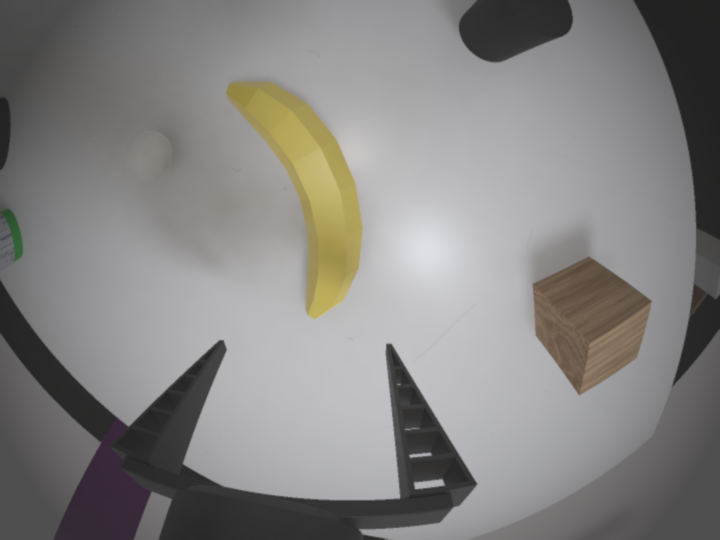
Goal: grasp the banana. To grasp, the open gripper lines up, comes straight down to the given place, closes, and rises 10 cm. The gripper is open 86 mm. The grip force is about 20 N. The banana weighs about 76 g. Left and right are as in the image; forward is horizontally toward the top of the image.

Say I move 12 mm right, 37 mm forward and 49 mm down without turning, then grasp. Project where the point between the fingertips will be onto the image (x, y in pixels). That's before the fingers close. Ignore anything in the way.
[328, 246]

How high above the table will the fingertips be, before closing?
6 mm

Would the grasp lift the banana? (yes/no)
yes
